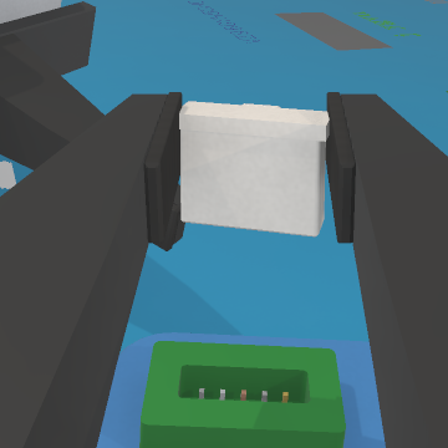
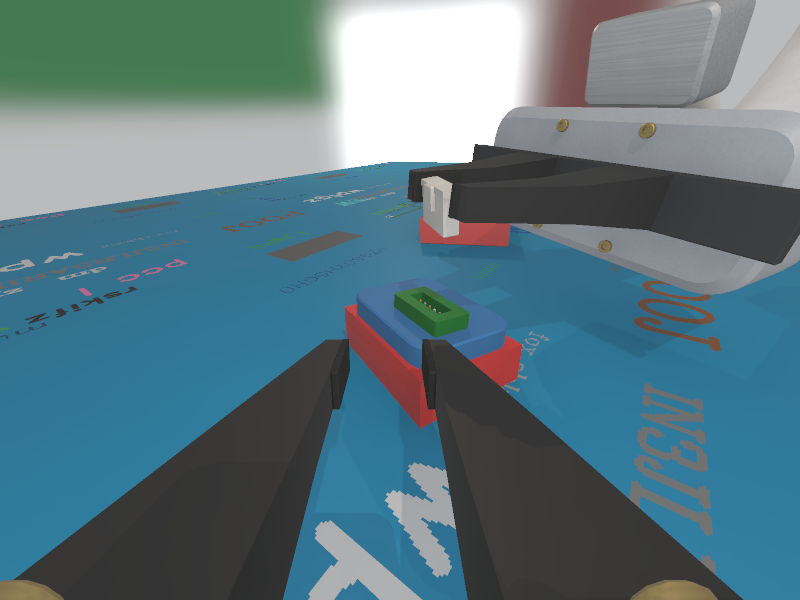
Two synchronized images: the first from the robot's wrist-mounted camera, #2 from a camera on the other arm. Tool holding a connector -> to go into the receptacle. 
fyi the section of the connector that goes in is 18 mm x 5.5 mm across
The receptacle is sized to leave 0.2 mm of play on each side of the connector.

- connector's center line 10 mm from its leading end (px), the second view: (439,197)
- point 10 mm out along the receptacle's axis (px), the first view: (249,325)
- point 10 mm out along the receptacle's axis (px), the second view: (431,276)
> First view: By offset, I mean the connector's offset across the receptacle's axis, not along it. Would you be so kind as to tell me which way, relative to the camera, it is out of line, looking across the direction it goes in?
Toward the camera
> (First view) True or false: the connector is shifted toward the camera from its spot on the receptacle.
True
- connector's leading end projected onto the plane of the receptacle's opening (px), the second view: (434,302)
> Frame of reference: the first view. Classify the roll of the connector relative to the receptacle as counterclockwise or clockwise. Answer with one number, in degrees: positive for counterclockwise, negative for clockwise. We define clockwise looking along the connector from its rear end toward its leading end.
-15
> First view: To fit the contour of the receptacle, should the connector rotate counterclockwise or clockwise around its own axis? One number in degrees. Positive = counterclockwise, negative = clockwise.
15
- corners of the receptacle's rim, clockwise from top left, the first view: (181,364), (307,370), (310,403), (177,397)
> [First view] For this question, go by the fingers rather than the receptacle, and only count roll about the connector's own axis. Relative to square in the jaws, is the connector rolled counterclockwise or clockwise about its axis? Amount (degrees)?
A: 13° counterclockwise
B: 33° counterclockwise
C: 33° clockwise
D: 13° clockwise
D
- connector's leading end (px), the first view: (252,221)
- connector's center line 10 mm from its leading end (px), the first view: (253,146)
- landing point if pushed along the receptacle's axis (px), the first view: (238,391)
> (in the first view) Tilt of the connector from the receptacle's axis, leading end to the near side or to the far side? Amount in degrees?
near side, 9°
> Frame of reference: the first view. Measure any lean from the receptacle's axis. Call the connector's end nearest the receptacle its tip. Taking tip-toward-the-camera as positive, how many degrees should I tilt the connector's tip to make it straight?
-9 degrees
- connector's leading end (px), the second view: (440,227)
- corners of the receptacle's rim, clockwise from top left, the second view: (409,294), (422,292), (452,310), (438,314)
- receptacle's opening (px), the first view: (244,383)
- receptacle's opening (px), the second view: (429,302)
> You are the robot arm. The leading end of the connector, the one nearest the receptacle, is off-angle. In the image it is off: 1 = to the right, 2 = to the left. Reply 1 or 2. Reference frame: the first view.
1
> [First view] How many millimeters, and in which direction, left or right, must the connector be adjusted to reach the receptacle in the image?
1 mm, right
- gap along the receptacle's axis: 27 mm
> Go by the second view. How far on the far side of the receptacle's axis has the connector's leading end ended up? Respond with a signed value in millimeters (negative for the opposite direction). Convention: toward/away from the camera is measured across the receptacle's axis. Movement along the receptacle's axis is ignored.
0
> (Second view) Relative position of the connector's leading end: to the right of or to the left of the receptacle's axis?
right
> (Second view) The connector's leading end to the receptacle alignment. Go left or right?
left
